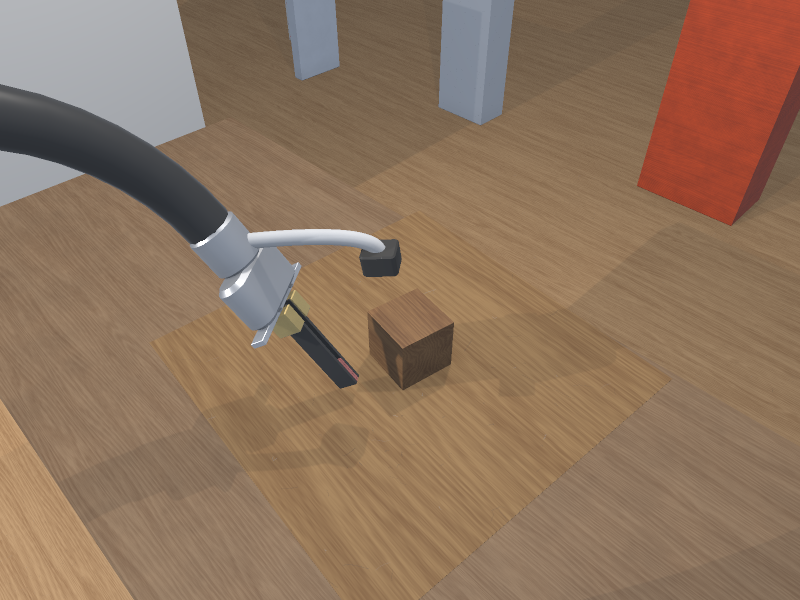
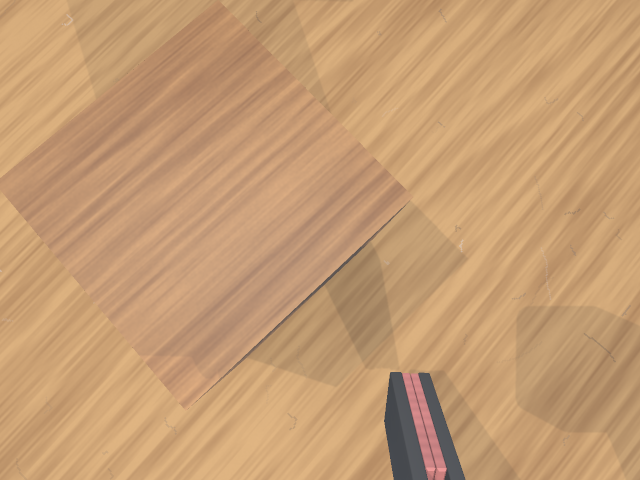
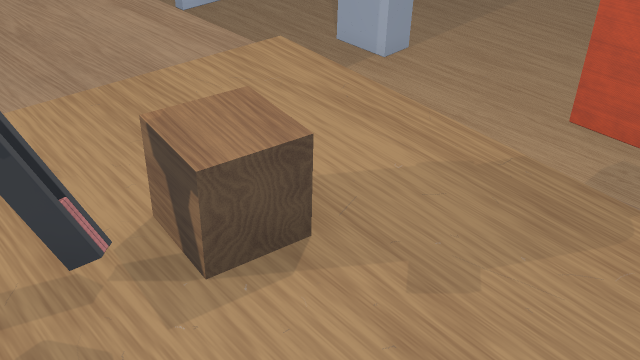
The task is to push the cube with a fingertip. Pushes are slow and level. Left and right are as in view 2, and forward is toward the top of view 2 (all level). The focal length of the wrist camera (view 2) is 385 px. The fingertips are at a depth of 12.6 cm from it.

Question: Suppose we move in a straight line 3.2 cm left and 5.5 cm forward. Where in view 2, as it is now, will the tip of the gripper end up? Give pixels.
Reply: [307, 232]

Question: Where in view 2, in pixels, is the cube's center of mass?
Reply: [235, 218]

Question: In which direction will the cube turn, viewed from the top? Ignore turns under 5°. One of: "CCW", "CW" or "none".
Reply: CCW

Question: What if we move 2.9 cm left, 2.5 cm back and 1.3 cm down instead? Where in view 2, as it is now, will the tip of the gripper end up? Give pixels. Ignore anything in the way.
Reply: [319, 463]
